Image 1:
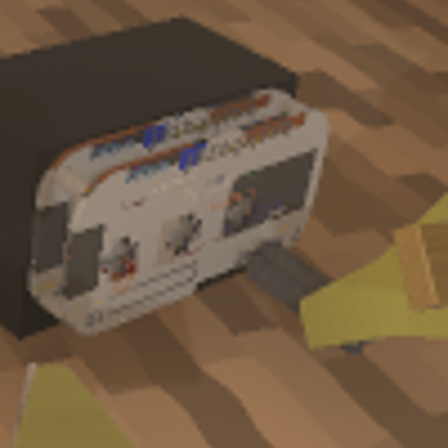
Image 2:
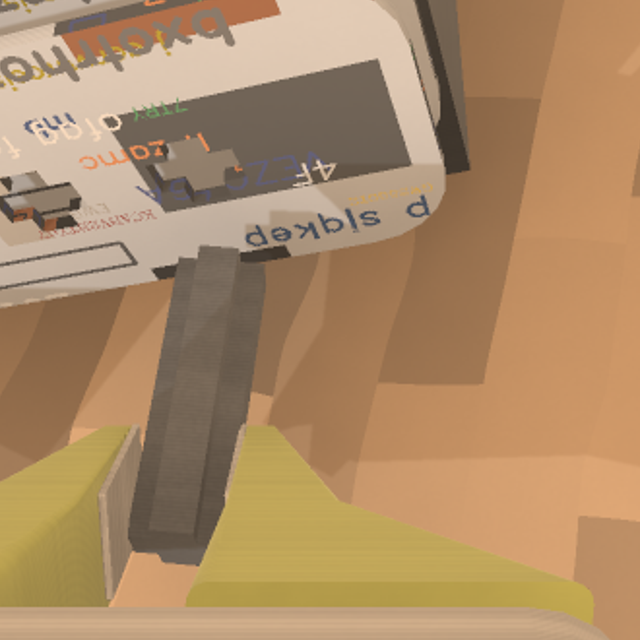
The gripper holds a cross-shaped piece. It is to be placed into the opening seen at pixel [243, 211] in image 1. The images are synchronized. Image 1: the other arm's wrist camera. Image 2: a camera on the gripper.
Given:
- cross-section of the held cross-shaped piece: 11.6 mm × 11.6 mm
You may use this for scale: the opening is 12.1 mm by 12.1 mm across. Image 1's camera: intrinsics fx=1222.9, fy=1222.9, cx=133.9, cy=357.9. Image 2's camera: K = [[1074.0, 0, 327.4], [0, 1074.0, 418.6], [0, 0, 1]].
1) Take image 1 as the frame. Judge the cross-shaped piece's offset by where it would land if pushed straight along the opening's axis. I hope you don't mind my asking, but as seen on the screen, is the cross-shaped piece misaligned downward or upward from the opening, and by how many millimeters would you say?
Downward, 8.4 mm
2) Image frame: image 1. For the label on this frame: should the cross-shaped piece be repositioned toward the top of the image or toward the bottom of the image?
Top
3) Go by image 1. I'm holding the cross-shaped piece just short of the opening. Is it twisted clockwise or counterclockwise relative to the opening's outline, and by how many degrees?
Clockwise, 16 degrees.
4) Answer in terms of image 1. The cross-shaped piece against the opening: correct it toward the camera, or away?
toward the camera
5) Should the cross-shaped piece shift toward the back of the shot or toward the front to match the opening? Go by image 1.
Toward the front
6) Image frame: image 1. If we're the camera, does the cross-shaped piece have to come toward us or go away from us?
toward us
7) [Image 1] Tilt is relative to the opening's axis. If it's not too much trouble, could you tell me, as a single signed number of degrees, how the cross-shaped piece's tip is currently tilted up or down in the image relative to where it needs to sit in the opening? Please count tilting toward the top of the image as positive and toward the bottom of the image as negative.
+3°
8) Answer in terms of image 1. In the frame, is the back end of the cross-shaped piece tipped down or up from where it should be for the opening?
down
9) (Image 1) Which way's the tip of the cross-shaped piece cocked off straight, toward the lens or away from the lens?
Away
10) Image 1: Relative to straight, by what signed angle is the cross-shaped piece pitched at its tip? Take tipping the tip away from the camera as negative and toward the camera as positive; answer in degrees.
-5°
